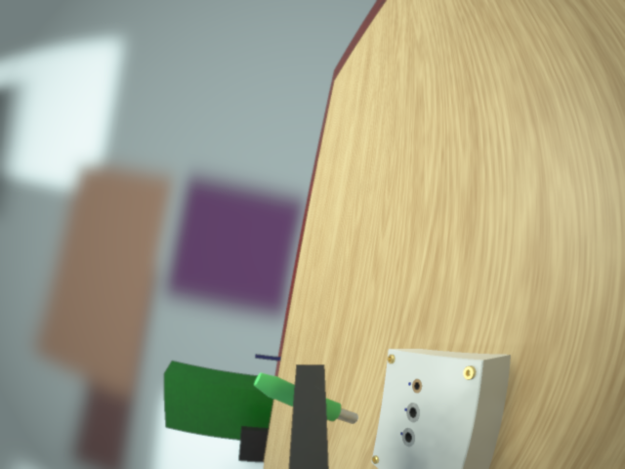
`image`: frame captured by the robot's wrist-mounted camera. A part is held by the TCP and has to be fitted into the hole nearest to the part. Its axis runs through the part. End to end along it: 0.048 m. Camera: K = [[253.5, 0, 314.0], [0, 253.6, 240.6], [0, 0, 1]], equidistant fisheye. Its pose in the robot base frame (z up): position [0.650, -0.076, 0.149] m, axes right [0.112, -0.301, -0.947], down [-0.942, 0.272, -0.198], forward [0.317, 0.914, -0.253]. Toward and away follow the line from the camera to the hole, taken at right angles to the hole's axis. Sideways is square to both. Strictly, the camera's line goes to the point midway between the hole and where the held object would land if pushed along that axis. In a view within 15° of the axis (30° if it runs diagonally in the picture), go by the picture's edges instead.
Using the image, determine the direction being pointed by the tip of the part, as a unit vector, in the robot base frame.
[-0.36, -0.04, -0.93]

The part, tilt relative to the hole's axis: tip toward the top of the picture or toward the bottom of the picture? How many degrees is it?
down, 20°

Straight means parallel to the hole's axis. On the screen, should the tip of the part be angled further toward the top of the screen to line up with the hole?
Yes

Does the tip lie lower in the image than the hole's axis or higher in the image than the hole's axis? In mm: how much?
higher, 0.6 mm

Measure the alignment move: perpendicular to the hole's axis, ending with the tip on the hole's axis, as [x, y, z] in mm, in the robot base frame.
[-0.5, -0.3, 0.0]

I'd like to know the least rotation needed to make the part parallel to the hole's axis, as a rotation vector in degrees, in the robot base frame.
[2, -21, 0]

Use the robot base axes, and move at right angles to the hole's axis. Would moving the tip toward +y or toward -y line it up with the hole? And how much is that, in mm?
-y, 0.3 mm
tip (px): (355, 419)
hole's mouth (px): (413, 412)
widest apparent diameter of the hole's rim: 11 px
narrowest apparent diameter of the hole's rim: 8 px
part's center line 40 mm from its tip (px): (274, 387)
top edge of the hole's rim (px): (412, 407)
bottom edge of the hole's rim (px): (413, 418)
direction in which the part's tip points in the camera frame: [0.85, 0.52, 0.09]
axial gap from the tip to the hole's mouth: 32.6 mm
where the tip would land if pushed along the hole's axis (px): (412, 411)
